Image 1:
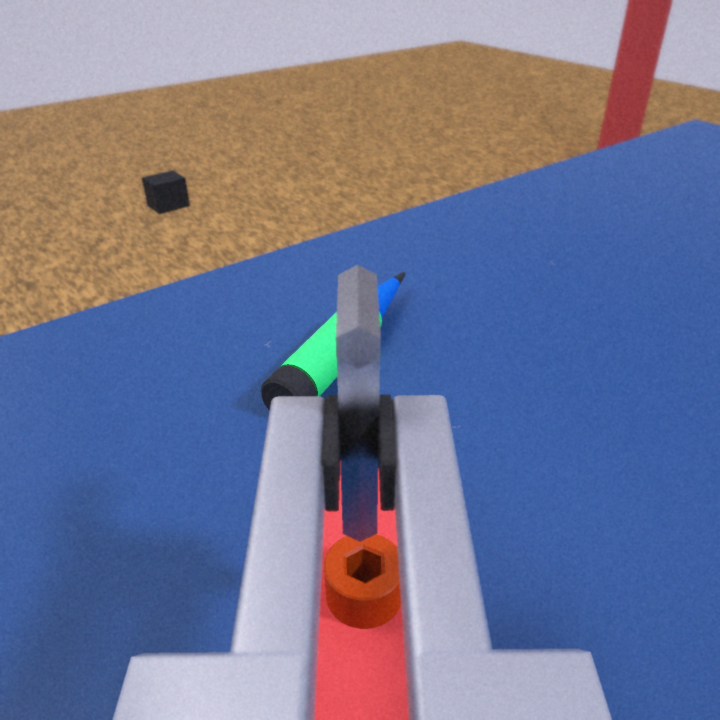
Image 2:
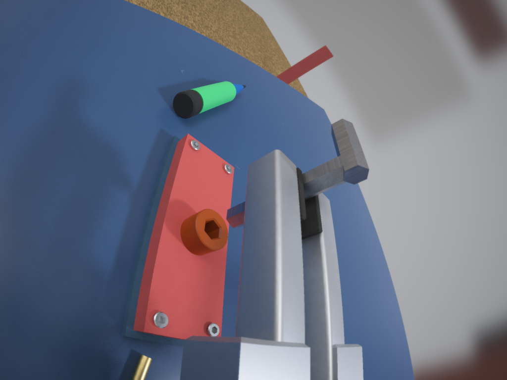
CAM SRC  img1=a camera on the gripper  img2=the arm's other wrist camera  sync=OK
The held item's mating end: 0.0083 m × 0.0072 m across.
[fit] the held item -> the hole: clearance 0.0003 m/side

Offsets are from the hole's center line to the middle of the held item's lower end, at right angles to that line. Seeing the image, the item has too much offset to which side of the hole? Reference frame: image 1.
The left

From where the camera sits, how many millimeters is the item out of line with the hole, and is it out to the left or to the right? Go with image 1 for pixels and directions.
1 mm, to the left

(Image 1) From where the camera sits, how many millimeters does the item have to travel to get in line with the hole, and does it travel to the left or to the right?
1 mm, to the right
